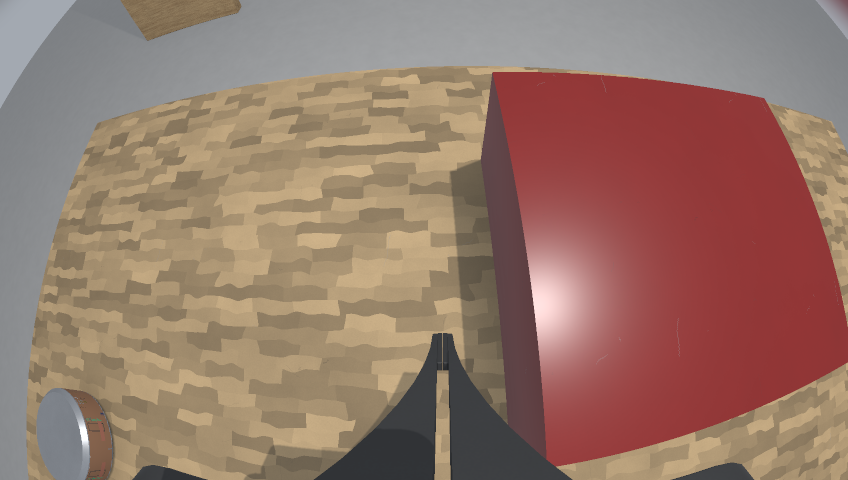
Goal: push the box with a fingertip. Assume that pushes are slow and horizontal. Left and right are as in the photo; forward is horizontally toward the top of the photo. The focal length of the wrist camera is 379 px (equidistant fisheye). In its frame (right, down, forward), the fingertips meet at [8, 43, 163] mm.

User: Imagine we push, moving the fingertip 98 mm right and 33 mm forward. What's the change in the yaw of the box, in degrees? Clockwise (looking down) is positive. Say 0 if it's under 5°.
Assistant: 0
